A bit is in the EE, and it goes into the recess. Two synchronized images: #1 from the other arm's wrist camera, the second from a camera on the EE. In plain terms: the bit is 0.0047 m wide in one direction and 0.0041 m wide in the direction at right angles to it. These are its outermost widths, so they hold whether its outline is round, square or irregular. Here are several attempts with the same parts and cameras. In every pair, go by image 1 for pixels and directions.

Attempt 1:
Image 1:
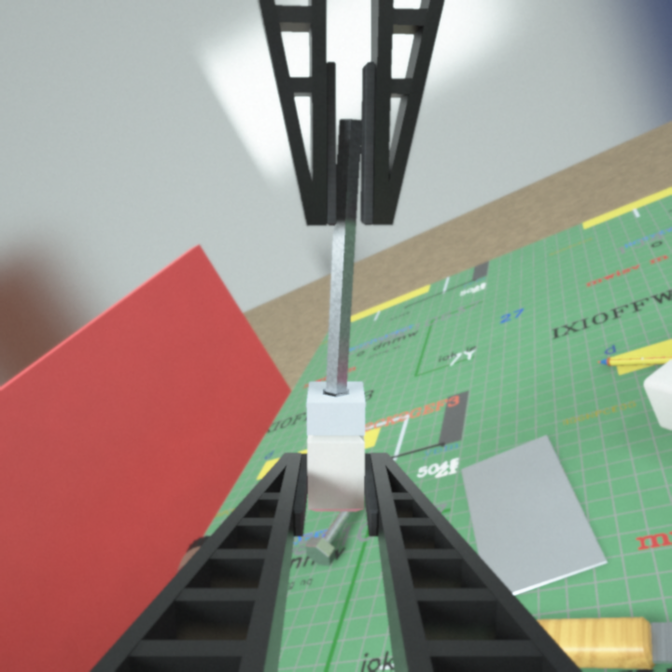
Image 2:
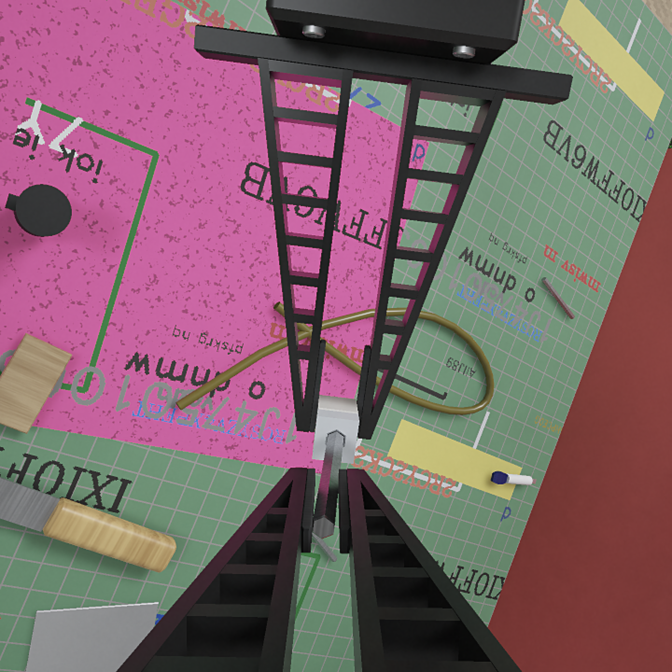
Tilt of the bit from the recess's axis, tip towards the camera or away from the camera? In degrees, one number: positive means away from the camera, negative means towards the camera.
0

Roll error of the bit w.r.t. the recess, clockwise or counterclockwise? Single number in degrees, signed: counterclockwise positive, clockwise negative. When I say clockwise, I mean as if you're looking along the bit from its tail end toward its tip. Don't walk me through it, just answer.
0

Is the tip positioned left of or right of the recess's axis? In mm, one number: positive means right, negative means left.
0
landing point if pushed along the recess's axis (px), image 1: x=336, y=392

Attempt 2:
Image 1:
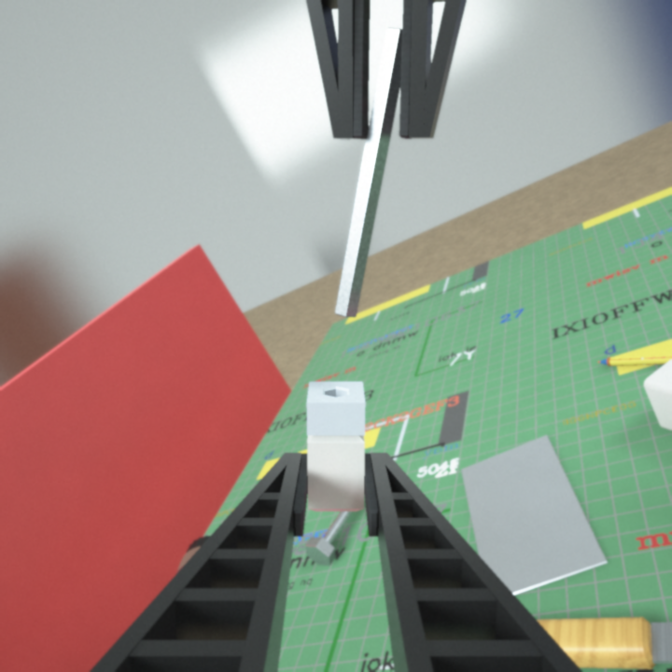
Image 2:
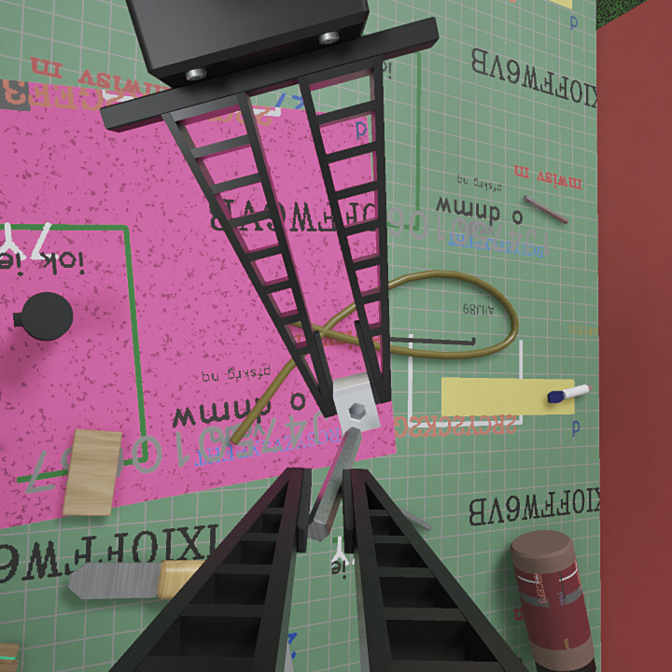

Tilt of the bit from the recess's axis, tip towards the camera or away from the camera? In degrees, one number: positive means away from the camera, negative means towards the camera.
0

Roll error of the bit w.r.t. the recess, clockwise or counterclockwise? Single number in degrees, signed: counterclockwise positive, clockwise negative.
-1

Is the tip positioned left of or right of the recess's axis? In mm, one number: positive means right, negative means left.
2
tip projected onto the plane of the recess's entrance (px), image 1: x=345, y=389
